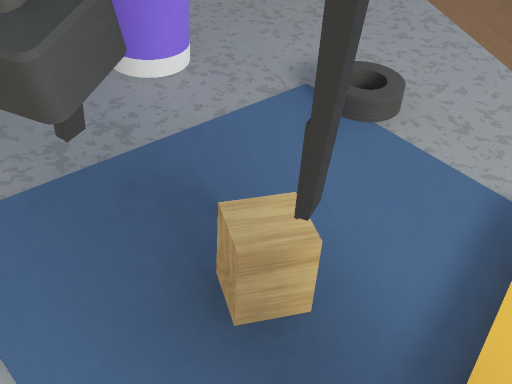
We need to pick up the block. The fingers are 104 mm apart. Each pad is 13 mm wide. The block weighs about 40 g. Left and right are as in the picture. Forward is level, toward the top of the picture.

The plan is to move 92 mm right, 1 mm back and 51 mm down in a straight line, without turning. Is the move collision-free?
No
